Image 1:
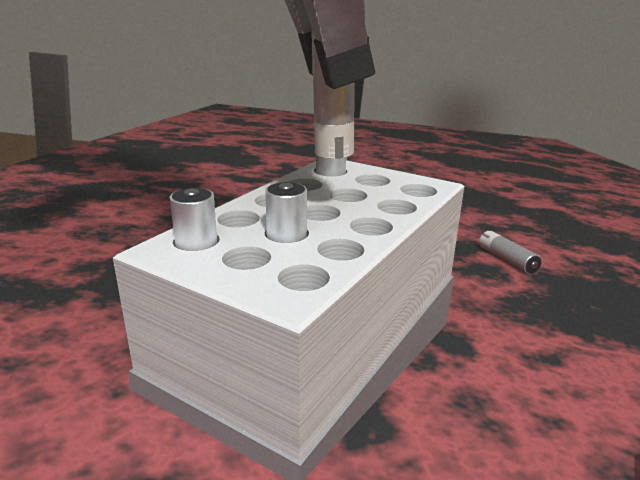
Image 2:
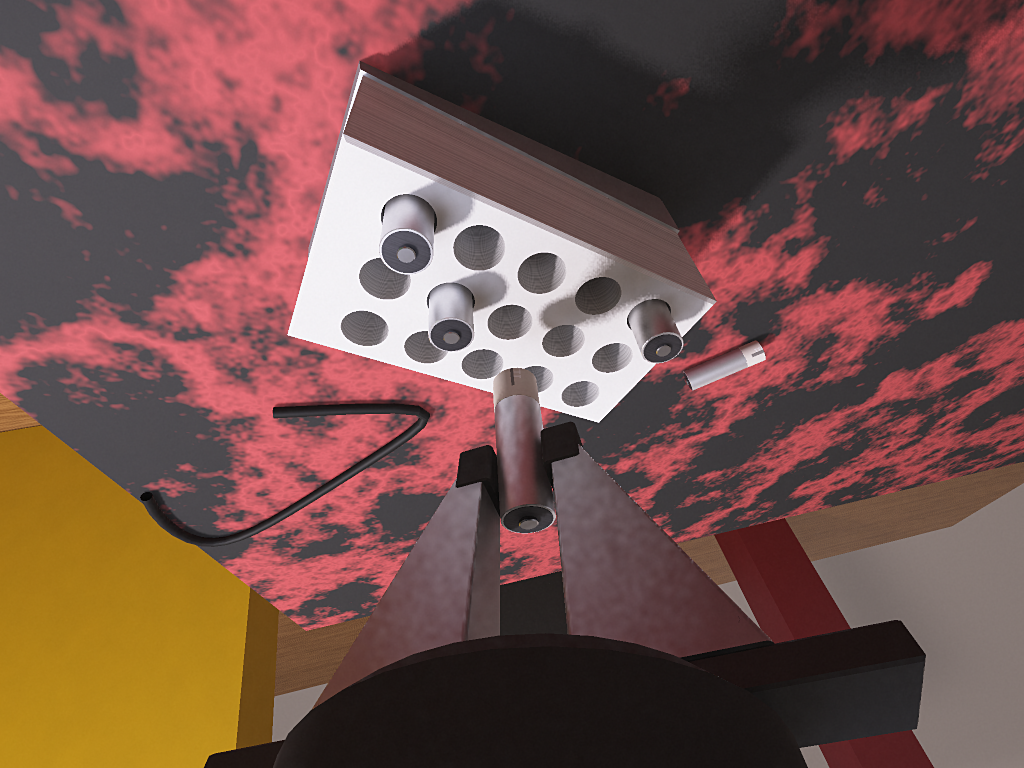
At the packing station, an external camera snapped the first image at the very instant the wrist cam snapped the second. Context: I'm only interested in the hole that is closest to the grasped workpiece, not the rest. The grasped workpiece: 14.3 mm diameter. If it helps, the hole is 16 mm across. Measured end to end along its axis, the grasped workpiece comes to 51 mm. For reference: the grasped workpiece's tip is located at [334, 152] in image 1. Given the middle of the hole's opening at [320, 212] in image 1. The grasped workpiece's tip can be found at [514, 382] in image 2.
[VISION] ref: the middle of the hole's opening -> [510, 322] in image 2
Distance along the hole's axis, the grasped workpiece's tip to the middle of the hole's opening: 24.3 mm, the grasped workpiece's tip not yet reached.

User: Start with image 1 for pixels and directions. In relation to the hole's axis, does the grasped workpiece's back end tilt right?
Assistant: no
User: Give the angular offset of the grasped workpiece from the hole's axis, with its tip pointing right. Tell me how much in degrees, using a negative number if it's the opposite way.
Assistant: 2
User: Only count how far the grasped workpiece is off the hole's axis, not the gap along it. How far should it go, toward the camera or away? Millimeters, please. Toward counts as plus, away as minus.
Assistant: -1.0 mm
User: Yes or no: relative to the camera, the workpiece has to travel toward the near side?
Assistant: No
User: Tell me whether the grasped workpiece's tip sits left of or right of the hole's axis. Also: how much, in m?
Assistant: right, 0.0048 m
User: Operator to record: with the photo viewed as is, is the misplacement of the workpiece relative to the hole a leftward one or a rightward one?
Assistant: Rightward
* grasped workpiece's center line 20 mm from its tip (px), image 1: [333, 97]
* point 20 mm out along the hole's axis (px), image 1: [321, 163]
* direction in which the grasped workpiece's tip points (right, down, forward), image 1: [0.02, 0.88, 0.47]
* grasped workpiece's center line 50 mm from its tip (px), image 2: [528, 520]
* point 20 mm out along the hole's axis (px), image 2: [515, 362]
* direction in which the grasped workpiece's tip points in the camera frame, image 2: [-0.07, -0.71, 0.71]
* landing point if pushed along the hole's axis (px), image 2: [508, 333]
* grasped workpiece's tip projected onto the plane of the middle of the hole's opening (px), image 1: [332, 213]
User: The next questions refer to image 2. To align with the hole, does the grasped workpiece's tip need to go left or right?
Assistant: right
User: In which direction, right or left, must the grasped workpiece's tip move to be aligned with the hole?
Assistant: right
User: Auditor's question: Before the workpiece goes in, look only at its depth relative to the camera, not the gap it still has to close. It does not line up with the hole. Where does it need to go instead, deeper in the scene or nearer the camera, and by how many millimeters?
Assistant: Nearer the camera, 4.8 mm
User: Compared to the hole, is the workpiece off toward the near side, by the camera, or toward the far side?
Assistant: Toward the far side, 4.8 mm.
